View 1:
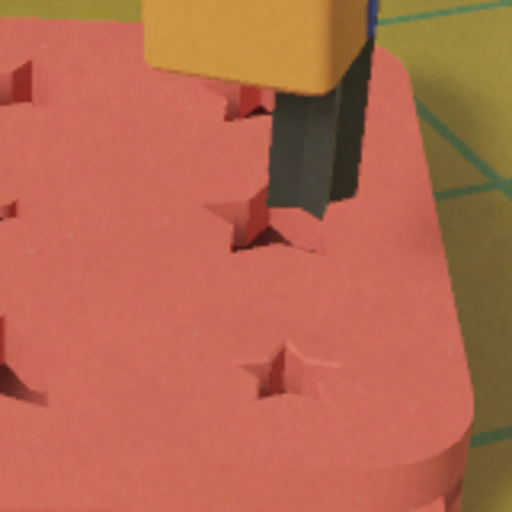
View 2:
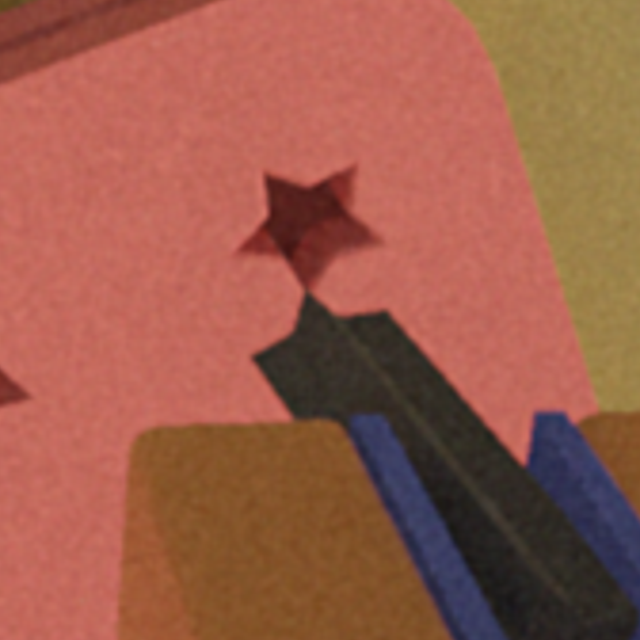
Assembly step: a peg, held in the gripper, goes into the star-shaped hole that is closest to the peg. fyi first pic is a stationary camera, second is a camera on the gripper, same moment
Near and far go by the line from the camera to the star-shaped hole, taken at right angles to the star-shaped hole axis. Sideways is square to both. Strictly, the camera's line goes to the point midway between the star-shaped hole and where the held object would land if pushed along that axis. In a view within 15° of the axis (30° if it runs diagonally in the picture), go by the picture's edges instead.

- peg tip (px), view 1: (306, 194)
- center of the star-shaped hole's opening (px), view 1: (288, 372)
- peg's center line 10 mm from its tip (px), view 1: (315, 111)
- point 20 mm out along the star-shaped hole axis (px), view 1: (302, 209)
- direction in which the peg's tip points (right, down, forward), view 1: [-0.07, 0.78, 0.62]
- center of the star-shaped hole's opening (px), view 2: (307, 226)
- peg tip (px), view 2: (322, 351)
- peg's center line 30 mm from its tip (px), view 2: (493, 573)
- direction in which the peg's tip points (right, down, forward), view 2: [-0.08, -0.34, 0.94]
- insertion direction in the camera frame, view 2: [-0.01, -0.37, 0.93]
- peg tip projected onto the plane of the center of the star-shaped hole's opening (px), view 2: (259, 236)
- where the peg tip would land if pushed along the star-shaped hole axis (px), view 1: (292, 354)

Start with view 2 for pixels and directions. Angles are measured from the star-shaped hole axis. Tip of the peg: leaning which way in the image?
Left

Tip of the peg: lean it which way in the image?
Right

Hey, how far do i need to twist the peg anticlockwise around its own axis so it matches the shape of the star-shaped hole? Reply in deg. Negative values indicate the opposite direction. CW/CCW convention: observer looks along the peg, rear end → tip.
21

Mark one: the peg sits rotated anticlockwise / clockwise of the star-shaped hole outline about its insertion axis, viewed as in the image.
clockwise
